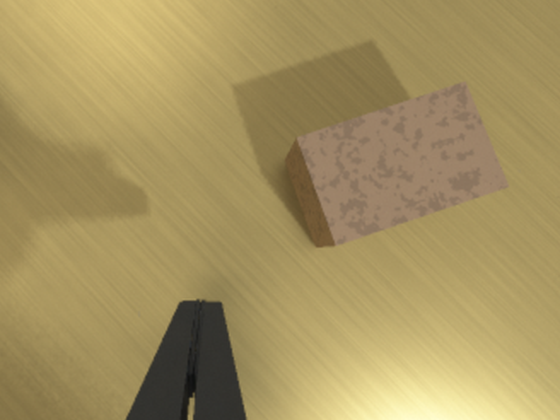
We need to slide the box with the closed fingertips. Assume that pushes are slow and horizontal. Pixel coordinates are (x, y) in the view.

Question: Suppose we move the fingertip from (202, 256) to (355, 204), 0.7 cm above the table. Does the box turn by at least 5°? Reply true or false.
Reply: true
